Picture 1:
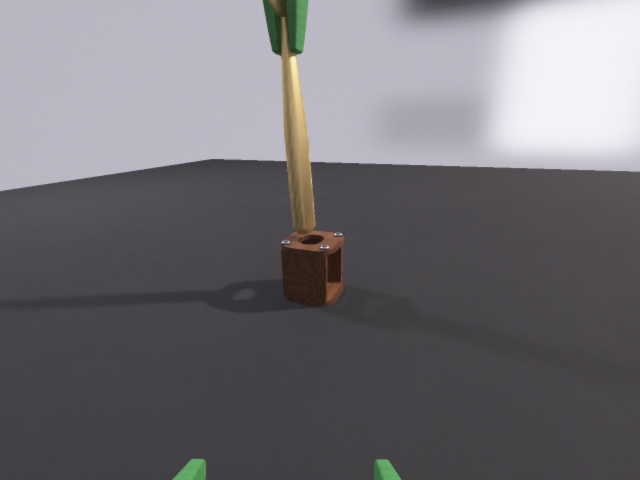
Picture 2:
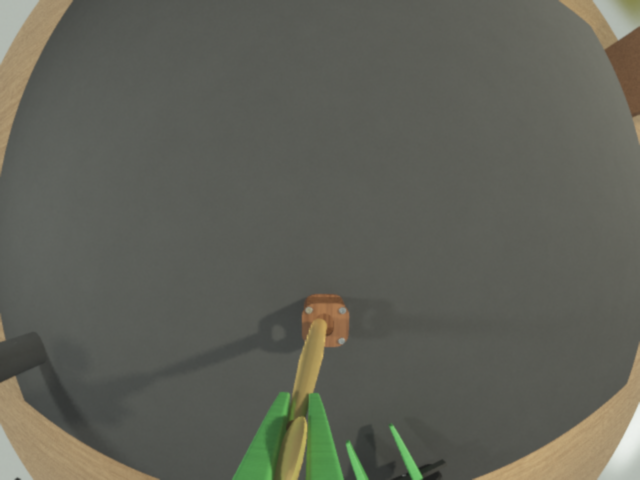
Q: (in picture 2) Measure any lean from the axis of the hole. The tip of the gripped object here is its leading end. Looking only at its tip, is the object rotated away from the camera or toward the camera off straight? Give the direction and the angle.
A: Away from the camera, 2°
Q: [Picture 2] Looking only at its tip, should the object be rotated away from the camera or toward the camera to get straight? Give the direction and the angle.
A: Toward the camera, 2°
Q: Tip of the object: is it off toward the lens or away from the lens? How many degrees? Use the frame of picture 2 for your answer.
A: Away from the lens, 2°
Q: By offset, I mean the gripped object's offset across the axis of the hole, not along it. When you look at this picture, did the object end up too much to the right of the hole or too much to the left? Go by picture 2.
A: left
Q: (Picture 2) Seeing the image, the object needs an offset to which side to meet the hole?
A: The right
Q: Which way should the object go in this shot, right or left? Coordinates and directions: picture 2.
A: It should go right.
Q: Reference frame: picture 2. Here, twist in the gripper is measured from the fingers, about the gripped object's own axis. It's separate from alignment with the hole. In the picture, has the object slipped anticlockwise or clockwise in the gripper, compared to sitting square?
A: clockwise
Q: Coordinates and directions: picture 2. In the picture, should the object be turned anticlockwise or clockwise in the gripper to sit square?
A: anticlockwise
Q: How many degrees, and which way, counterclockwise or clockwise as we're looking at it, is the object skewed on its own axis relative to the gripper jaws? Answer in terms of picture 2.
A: 22 degrees clockwise
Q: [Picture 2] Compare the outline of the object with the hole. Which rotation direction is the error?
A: Clockwise
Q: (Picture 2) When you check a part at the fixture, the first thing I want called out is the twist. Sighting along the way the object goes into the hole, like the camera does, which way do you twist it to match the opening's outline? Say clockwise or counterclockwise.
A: counterclockwise
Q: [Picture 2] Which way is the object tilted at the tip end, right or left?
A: Right
